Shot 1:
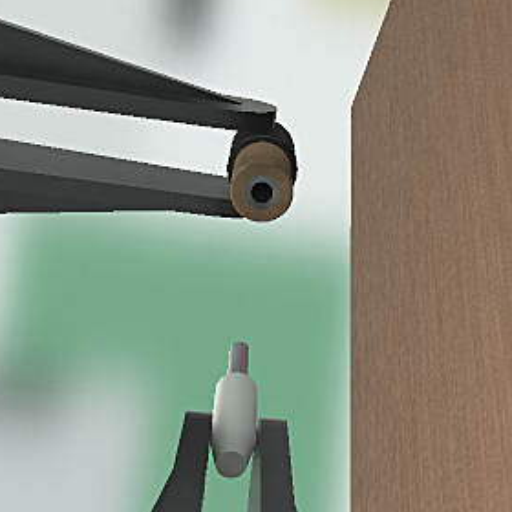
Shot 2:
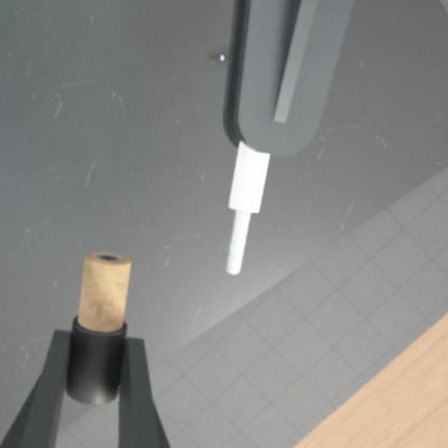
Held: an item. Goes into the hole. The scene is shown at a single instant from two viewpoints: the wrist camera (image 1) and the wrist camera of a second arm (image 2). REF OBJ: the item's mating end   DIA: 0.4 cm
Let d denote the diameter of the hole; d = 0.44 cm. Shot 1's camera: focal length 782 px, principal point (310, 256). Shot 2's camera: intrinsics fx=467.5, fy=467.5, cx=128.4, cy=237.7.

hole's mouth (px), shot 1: (261, 192)
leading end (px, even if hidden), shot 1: (239, 348)
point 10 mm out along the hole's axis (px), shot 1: (261, 206)
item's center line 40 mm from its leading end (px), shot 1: (231, 457)
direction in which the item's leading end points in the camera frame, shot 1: [-0.05, -0.34, 0.94]
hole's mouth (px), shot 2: (108, 258)
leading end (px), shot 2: (231, 272)
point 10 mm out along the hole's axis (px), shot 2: (112, 222)
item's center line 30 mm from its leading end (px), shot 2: (251, 164)
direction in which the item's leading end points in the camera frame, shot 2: [-0.13, 0.97, 0.21]
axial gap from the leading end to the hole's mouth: 0.1 mm
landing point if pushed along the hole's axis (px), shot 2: (231, 273)
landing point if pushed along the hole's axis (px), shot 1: (239, 348)

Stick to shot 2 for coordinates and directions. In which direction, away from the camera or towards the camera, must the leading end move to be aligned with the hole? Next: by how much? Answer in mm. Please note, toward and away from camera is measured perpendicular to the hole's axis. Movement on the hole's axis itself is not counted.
towards, 5.0 mm

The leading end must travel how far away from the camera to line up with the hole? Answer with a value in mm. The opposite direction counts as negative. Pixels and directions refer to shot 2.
-5.0
